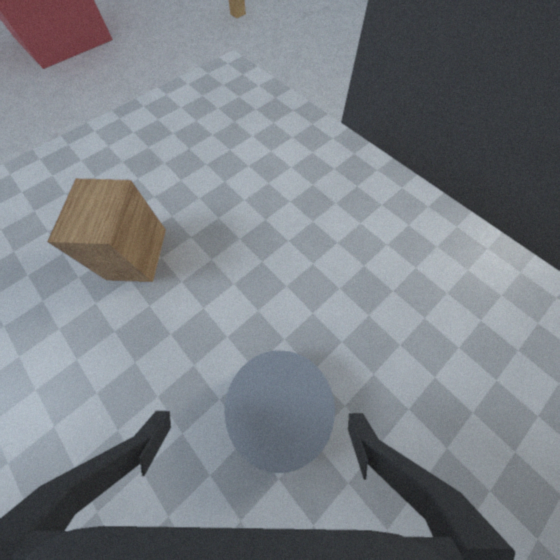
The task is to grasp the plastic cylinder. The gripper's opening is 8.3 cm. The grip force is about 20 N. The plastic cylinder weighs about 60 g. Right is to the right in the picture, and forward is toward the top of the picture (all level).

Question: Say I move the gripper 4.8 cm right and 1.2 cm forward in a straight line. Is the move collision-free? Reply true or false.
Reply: true
